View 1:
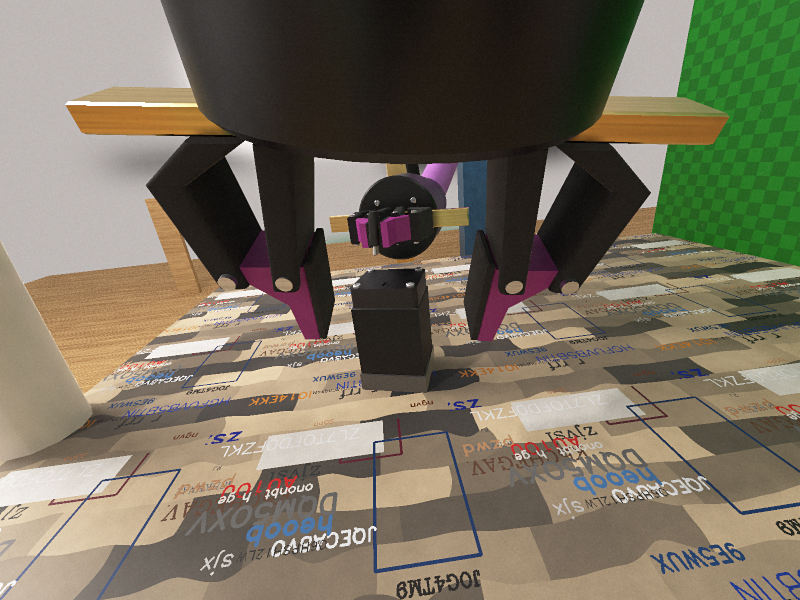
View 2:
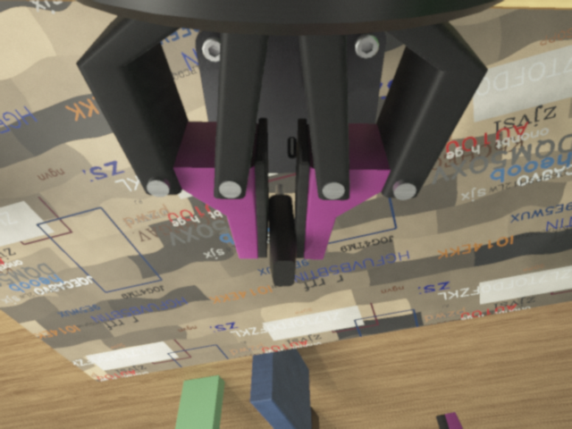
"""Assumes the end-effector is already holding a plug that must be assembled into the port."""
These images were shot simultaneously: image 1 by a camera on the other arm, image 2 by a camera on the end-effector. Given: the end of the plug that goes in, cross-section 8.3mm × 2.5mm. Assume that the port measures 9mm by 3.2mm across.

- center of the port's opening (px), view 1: (384, 284)
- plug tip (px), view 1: (376, 254)
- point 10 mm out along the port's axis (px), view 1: (383, 272)
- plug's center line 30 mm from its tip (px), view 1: (373, 214)
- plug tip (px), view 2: (279, 194)
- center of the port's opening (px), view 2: (292, 147)
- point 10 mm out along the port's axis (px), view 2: (292, 165)
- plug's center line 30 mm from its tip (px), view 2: (283, 268)
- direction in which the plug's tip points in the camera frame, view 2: [-0.05, -0.62, 0.79]
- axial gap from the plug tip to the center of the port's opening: 24.4 mm
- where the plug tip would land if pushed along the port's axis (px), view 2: (280, 148)
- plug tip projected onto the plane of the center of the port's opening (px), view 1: (380, 284)
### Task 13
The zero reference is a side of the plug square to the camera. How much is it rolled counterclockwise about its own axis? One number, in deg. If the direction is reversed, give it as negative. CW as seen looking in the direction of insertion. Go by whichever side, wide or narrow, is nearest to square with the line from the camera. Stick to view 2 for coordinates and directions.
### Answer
-3
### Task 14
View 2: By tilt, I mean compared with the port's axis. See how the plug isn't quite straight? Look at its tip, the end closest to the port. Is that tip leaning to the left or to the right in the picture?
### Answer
Left
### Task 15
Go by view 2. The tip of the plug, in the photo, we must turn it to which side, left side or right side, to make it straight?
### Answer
right
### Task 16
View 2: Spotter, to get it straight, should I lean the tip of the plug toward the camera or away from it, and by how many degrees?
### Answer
Toward the camera, 4°
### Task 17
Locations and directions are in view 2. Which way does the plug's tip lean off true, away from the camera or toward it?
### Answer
Away
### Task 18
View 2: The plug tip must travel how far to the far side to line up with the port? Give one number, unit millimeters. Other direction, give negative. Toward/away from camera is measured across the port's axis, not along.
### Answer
0.0
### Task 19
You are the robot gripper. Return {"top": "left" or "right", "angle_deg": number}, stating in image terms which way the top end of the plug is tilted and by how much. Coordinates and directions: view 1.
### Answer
{"top": "right", "angle_deg": 4}
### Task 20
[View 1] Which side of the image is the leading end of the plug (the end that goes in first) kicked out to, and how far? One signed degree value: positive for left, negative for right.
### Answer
4°
